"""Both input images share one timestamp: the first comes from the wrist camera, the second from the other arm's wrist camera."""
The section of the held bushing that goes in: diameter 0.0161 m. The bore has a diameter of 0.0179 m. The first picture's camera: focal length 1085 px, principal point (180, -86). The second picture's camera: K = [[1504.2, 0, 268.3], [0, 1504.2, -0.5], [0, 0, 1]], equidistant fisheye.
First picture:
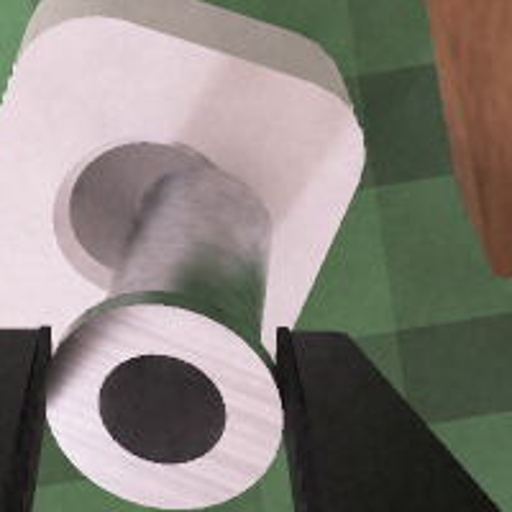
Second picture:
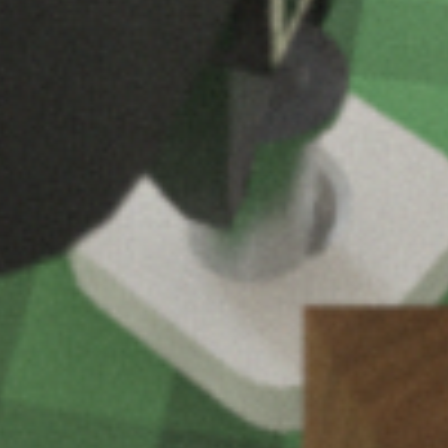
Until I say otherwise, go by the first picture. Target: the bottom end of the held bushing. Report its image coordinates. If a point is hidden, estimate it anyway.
(203, 229)
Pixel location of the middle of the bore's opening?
(144, 218)
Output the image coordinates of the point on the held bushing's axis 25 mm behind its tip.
(169, 377)
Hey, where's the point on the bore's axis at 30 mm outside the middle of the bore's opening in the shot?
(138, 402)
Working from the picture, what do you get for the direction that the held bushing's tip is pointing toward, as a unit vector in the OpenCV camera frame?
[0.15, -0.27, 0.95]
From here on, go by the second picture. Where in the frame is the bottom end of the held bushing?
(249, 233)
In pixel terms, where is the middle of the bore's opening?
(270, 199)
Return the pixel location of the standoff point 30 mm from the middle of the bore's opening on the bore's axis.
(263, 63)
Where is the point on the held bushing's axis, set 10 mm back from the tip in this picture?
(251, 182)
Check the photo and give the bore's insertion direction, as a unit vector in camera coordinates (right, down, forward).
[0.03, 0.63, 0.78]
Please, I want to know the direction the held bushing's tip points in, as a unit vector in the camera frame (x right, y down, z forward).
[-0.03, 0.74, 0.67]
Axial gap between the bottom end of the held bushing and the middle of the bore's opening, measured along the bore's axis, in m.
0.002 m
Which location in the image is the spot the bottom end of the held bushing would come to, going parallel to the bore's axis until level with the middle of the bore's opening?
(249, 240)
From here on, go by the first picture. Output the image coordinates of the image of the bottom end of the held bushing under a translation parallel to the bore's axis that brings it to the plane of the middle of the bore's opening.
(202, 221)
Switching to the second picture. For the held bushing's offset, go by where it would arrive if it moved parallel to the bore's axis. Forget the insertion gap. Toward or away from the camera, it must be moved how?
Away from the camera
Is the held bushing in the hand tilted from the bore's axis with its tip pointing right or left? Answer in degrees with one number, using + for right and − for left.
-4
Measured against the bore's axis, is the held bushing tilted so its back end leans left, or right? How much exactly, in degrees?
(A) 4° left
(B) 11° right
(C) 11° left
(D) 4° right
D
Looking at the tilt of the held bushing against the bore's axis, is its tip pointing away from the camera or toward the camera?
Toward
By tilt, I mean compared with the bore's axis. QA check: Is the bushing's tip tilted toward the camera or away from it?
The tip is tilted 8° toward the camera.
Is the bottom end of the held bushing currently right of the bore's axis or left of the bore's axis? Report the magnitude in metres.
Left, 0.003 m
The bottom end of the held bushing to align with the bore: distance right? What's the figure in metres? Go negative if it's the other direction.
0.003
